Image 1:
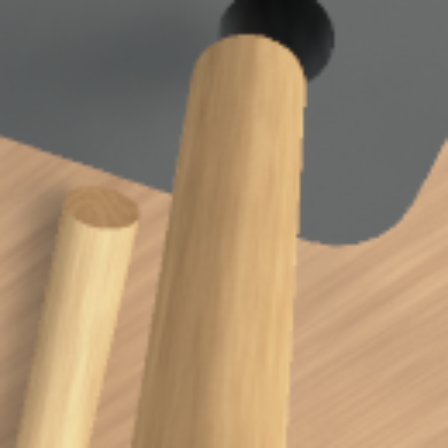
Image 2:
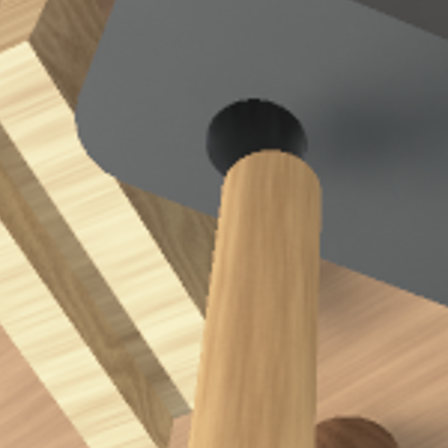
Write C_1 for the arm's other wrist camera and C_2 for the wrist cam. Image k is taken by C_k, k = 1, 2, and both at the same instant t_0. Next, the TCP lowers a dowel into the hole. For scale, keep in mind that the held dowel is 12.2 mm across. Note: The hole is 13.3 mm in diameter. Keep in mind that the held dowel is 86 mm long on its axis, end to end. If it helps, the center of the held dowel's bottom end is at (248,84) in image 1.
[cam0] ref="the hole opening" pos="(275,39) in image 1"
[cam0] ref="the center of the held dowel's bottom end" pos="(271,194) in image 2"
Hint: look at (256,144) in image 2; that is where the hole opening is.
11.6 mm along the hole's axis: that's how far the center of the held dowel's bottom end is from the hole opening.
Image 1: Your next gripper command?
Swing the dowel's rear end 2.3° right, pivoting on its tip. Shift the dowel 3 mm right. Then guide it straight in.

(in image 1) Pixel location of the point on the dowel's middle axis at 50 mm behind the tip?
(215,383)

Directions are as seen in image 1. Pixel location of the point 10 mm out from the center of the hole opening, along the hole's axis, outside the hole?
(275,81)

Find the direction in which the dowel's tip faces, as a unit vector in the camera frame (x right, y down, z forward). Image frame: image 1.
[0.02, -0.52, 0.85]

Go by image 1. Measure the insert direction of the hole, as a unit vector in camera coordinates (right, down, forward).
[-0.02, -0.50, 0.87]

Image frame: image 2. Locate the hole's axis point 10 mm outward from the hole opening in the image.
(249,184)

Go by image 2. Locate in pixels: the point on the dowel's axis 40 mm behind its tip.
(256,389)

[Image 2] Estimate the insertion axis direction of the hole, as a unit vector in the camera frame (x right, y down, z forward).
[0.06, -0.55, 0.84]

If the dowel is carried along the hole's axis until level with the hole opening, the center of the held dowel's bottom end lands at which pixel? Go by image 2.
(278,147)

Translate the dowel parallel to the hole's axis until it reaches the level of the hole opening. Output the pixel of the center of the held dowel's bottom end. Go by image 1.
(249,36)
